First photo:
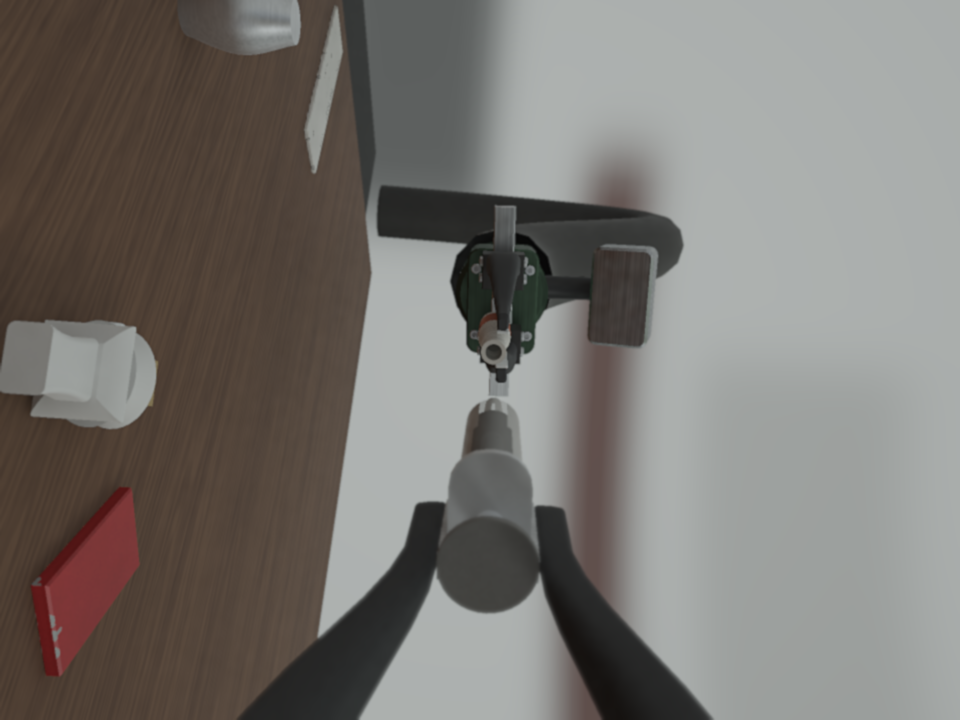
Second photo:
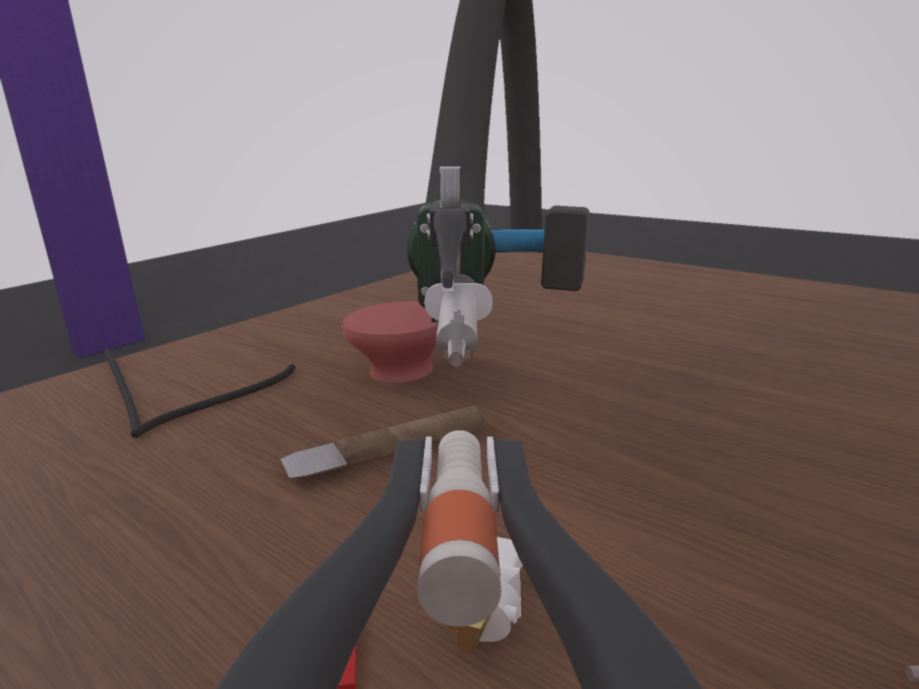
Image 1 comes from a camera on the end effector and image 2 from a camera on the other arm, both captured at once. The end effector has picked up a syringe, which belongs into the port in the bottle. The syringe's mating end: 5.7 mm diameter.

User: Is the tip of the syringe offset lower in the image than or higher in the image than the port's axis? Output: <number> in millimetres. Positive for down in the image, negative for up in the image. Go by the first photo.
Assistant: 1
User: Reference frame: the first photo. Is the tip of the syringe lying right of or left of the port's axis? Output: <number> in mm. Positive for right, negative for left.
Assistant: 1
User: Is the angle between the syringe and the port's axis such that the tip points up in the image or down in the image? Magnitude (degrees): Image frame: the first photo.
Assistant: 1° down
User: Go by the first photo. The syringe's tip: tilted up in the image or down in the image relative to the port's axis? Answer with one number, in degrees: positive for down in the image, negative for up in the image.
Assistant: 1
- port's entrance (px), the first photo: (493, 352)
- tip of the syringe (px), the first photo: (493, 405)
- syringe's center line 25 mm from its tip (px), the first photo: (492, 434)
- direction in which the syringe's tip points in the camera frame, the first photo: [0.03, -0.23, 0.97]
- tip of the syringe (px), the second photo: (456, 359)
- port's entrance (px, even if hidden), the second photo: (459, 449)
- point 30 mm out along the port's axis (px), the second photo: (459, 398)
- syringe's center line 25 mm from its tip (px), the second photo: (457, 335)
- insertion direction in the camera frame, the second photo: [0.00, 0.30, -0.95]
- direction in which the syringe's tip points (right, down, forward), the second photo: [-0.01, 0.30, -0.95]
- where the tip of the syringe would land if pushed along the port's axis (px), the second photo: (454, 447)
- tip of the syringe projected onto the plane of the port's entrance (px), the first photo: (495, 355)
